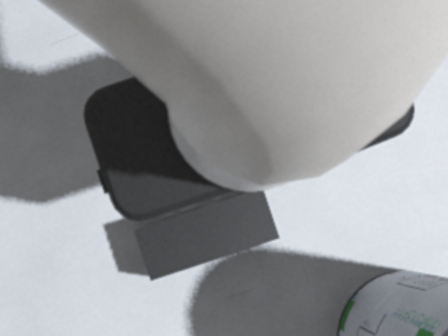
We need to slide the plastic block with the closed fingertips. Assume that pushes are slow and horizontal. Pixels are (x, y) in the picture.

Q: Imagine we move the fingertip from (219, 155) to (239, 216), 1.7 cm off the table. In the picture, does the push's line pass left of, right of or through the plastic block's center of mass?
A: Right of it

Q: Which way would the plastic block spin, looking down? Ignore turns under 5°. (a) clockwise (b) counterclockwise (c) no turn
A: a
